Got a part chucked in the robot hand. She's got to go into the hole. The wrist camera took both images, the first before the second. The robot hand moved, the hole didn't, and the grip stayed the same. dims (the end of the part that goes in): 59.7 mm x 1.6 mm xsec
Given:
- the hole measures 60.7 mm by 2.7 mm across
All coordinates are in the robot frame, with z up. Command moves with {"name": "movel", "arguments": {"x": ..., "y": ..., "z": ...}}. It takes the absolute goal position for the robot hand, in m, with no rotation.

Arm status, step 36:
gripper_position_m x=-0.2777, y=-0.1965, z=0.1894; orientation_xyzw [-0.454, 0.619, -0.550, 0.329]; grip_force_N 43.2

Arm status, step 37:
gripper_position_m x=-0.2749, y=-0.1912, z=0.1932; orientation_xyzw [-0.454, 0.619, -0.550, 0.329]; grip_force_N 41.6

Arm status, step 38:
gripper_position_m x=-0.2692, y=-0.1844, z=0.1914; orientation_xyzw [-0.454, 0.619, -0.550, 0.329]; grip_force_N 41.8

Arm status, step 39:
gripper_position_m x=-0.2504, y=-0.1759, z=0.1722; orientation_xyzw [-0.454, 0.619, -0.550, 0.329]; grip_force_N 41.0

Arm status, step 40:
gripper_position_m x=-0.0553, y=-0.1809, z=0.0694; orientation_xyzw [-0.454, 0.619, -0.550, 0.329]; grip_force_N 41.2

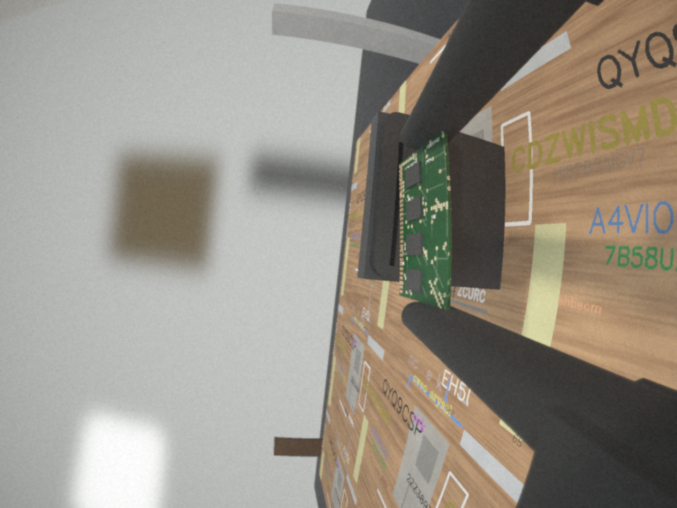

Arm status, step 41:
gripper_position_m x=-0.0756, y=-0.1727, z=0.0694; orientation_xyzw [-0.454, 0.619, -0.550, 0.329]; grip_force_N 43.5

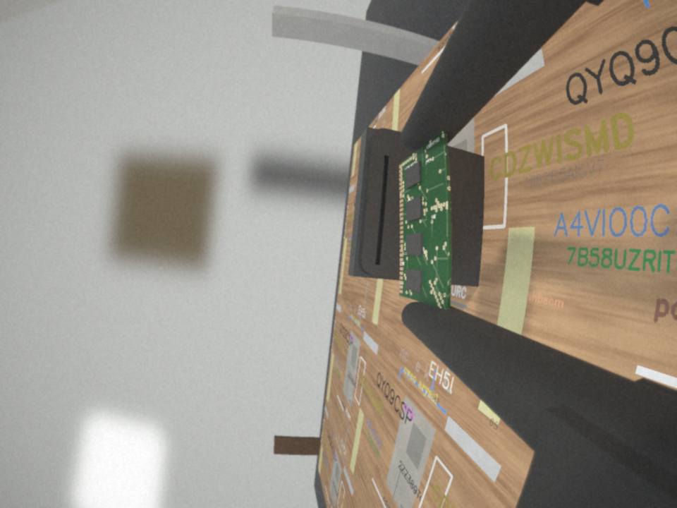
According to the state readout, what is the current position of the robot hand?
x=-0.0756, y=-0.1727, z=0.0694
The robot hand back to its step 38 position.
{"name": "movel", "arguments": {"x": -0.2692, "y": -0.1844, "z": 0.1914}}
